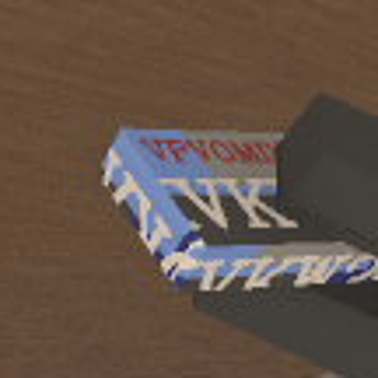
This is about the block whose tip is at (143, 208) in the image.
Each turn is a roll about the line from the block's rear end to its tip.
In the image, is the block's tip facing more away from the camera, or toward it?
Toward
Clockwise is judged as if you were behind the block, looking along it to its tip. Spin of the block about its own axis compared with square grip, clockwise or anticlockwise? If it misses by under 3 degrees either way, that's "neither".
Clockwise
